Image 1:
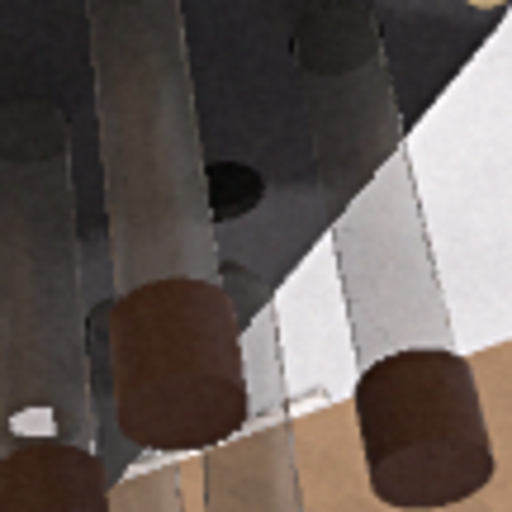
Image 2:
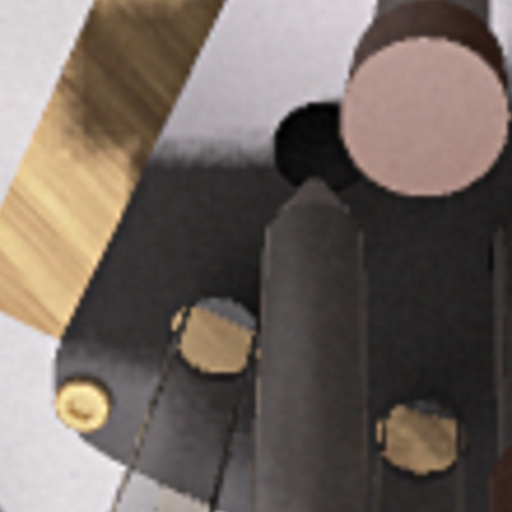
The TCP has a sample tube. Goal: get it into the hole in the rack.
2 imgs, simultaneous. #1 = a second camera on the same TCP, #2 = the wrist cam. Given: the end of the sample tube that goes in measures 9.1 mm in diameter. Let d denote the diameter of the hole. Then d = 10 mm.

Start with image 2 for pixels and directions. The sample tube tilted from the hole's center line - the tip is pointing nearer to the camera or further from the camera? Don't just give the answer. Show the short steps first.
Tip at (315, 188)
30 mm back along its center line: (310, 405)
If it were straight, that would be at (283, 320)
The difference has a component of 83.2 px further from the camera
At about 11.01 px/mm, that's 83.2 / 11.01 = 7.6 mm
Its tail end leans asin(7.6 / 30) = 15° that way, so its tip points nearer to the camera
Answer: Nearer

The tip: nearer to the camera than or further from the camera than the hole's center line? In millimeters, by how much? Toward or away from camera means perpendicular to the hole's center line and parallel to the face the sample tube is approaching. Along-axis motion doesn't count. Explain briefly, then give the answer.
Image 2: tip at (315, 188), hole at (320, 148)
Image 1: tip at (229, 266), hole at (221, 192)
Let g be the gap along the axis, d the offset away from image 2's camera, and s the offset to the right in image 2
s ≈ 0.3 mm
In image 2 it looks 3.7 mm out along the axis: 0.34 g + 0.94 d = 3.7
In image 1 it looks 8.4 mm out along the axis: 0.73 g - 0.64 d - 0.25 s = 8.4
Solving: g = 11.4 mm, d = -0.2 mm
Answer: 0.2 mm nearer

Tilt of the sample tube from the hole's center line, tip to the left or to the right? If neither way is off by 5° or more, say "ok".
Left
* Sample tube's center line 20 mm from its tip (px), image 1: (240, 371)
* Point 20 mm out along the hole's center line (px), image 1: (241, 324)
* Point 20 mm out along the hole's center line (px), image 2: (303, 221)
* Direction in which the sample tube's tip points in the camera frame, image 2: [0.09, -0.64, 0.77]
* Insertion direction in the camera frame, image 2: [0.17, -0.40, 0.90]
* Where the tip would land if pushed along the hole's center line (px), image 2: (324, 148)
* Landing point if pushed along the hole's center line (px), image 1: (218, 192)
